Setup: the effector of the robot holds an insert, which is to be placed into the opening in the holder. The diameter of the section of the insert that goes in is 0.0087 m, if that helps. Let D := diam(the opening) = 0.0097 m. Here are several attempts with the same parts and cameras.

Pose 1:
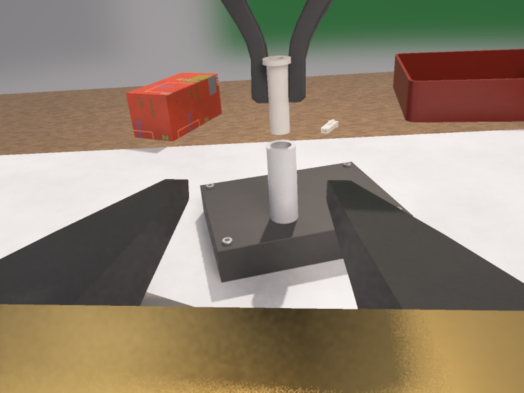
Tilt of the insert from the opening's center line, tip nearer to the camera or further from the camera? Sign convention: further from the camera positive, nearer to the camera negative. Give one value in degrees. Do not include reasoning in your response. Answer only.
0

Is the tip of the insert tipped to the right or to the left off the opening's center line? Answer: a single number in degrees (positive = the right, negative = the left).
0
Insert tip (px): (280, 131)

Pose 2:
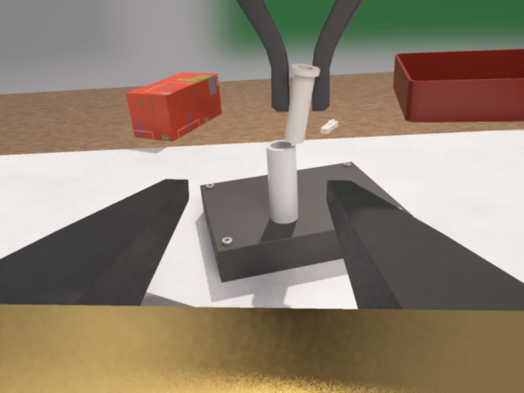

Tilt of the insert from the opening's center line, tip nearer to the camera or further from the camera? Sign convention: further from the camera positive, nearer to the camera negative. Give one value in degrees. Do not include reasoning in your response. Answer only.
3

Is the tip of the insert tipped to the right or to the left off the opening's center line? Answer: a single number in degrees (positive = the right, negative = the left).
-10
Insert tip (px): (294, 139)

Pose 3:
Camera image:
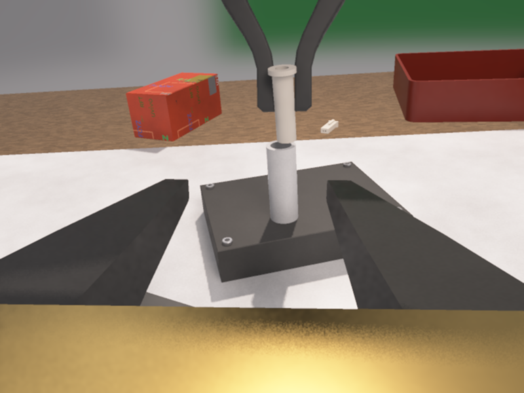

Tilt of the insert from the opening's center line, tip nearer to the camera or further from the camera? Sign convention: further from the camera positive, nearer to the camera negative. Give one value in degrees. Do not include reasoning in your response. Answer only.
3

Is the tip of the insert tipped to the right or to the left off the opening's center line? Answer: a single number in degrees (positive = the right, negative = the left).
1
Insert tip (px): (286, 139)
